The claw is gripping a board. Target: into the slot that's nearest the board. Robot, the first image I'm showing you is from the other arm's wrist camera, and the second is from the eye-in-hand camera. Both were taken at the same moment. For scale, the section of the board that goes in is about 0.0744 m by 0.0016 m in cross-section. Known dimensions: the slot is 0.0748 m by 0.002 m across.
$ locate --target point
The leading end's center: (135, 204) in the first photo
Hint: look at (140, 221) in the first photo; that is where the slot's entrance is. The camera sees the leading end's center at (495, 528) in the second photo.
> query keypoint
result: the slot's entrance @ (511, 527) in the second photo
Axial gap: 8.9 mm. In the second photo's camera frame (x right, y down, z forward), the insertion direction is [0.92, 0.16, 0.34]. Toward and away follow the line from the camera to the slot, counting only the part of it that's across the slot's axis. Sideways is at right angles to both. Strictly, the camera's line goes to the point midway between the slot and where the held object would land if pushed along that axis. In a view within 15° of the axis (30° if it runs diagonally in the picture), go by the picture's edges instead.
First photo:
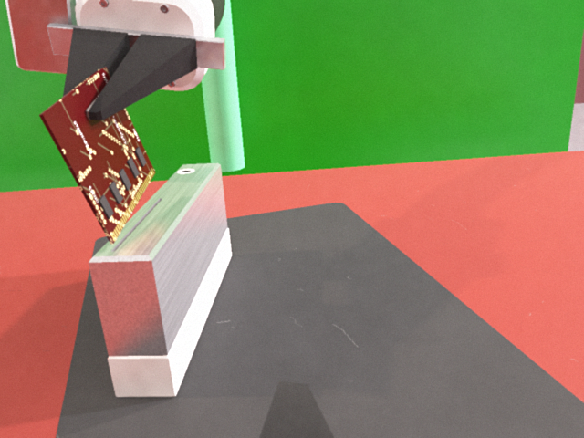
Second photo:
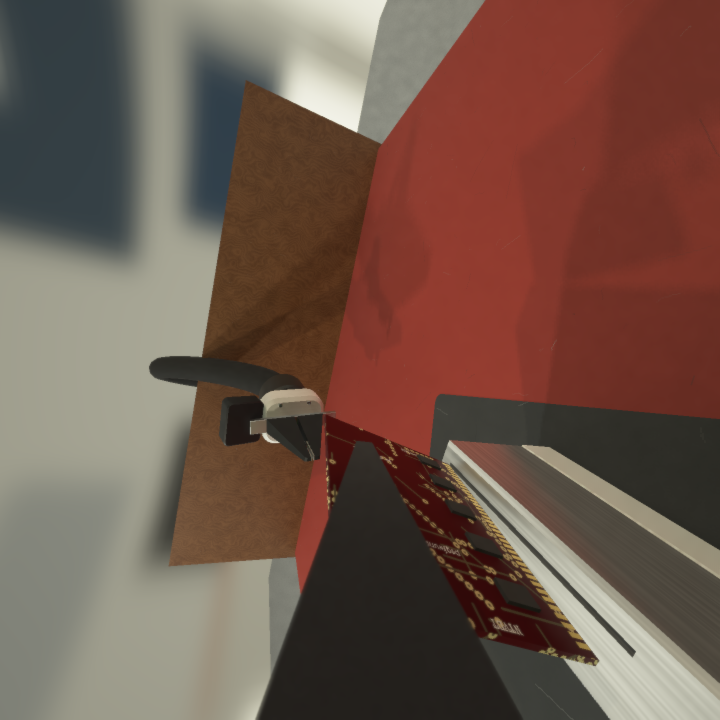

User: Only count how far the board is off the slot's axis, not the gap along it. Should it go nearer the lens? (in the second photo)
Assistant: No

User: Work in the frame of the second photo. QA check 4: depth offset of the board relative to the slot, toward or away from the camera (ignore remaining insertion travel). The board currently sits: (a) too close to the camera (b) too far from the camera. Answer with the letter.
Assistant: a

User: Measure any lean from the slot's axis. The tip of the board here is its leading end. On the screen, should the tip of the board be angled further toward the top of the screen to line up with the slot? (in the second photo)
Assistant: Yes

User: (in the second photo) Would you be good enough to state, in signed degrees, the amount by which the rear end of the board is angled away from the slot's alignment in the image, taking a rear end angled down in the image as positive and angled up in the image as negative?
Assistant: -15.8°
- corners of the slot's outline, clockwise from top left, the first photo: (158, 199), (162, 198), (116, 250), (111, 250)
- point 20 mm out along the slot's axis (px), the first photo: (133, 184)
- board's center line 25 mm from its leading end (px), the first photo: (114, 161)
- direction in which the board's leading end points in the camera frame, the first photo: [0.29, 0.83, 0.48]
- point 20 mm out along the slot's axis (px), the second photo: (466, 529)
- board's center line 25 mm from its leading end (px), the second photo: (434, 506)
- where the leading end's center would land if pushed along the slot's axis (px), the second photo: (514, 527)
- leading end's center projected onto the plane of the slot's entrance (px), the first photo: (138, 220)

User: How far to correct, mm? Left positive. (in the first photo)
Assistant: -1 mm

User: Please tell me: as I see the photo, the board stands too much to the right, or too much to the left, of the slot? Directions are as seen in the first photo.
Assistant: Too much to the left
